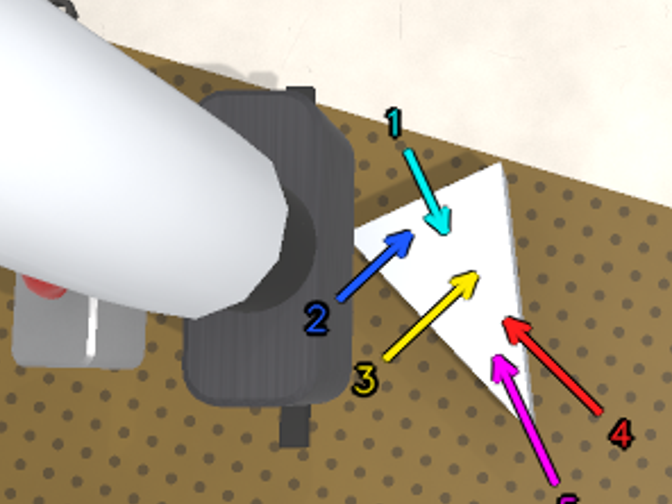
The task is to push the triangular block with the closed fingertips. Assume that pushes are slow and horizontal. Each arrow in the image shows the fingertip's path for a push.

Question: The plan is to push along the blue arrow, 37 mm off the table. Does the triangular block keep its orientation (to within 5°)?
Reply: No
